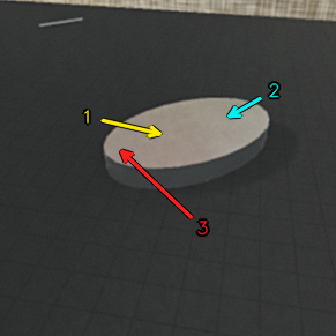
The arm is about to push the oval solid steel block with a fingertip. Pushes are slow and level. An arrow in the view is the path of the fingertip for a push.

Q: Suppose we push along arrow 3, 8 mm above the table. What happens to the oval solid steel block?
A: It slides, and turns clockwise by about 30° (seen from above).
